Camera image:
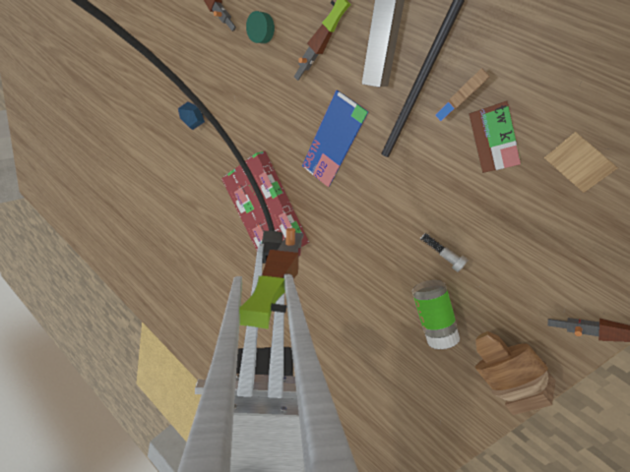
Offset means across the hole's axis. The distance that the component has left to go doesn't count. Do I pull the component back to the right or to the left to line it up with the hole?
left

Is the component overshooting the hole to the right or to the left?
right

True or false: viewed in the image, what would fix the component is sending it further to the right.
False

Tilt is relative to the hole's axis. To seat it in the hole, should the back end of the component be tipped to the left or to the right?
right

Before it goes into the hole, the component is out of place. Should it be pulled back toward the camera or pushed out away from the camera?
Pushed out
